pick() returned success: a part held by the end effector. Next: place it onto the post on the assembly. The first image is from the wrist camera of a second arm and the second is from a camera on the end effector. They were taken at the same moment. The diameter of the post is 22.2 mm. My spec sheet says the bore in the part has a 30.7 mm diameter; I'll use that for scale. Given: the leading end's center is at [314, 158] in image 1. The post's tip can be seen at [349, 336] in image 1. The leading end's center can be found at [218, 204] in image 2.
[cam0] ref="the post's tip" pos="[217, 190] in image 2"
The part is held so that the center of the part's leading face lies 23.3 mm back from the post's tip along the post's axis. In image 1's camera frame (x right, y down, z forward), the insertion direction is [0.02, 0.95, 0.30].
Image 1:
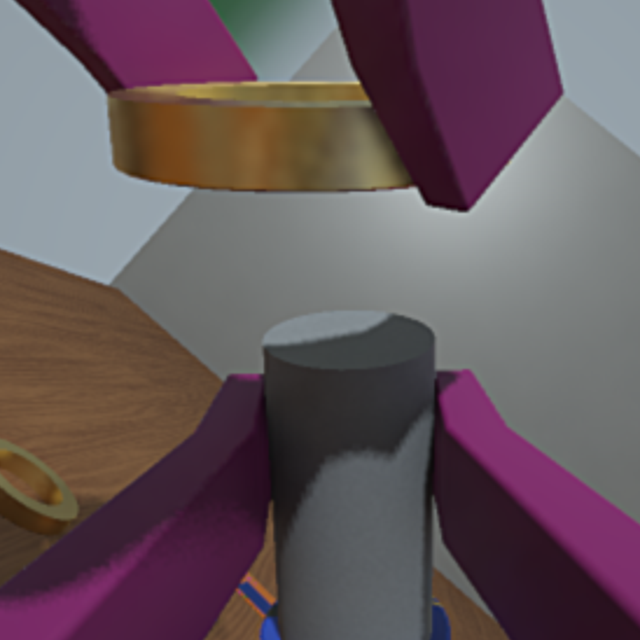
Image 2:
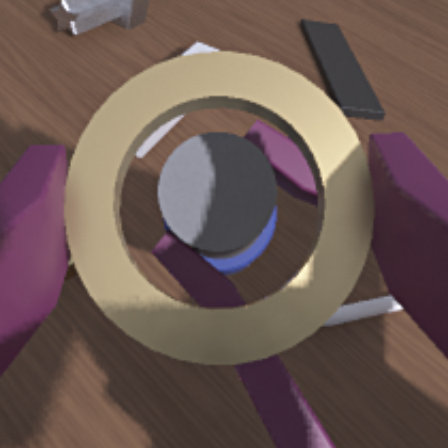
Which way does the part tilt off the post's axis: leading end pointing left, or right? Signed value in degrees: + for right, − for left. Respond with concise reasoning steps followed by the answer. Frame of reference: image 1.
Leading end at [314, 158]
10 mm back along its center line: [312, 69]
If it were straight, that would be at [311, 69]
The difference has a component of 1.5 px right
At about 8.93 px/mm, that's 1.5 / 8.93 = 0.2 mm
Its rear end leans asin(0.2 / 10) = 1° that way, so its leading end points left
=> -1
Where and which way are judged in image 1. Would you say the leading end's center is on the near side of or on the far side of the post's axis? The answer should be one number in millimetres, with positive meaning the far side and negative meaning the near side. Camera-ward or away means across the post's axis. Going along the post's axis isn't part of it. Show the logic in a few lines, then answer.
Leading end at [314, 158], post at [349, 336]
Gap along the axis ≈ 23.3 mm
Pushed straight on, it lands at [320, 347]
Its miss has a component of 9.4 px to the near side
Scale that way ≈ 2.74 px/mm
Offset = 9.4 / 2.74 = 3.4 mm
=> -3.4
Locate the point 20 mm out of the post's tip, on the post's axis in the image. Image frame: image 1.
[345, 181]
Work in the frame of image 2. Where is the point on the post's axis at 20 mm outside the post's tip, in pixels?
[216, 175]
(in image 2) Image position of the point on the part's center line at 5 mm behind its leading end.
[219, 200]
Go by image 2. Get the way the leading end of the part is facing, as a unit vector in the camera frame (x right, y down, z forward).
[0.00, 0.29, 0.96]
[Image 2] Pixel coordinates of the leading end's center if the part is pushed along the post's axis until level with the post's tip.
[220, 217]
